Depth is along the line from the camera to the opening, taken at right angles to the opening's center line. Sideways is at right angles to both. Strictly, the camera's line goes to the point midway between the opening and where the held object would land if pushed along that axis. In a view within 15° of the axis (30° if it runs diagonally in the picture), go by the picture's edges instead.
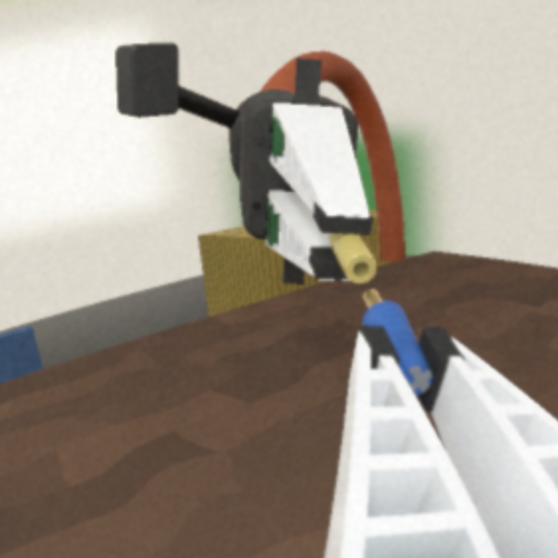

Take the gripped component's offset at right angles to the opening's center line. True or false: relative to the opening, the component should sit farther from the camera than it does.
False
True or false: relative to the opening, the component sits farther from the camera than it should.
True
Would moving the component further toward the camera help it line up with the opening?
Yes
